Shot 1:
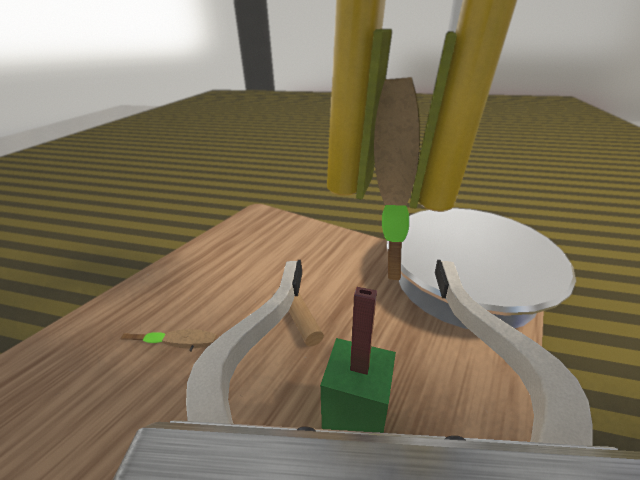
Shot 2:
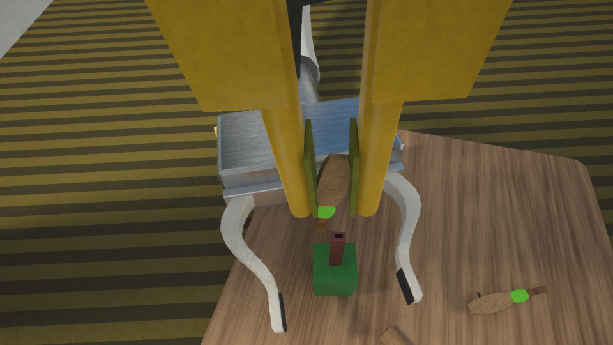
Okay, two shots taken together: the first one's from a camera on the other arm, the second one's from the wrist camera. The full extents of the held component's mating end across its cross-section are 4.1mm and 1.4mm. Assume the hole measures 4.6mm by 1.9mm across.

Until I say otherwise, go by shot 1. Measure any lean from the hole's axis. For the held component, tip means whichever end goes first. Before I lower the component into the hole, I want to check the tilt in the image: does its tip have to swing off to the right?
No
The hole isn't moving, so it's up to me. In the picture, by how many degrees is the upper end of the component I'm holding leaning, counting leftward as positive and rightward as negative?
5°
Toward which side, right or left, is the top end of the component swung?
left
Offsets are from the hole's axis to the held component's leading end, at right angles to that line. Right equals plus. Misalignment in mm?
9.0 mm
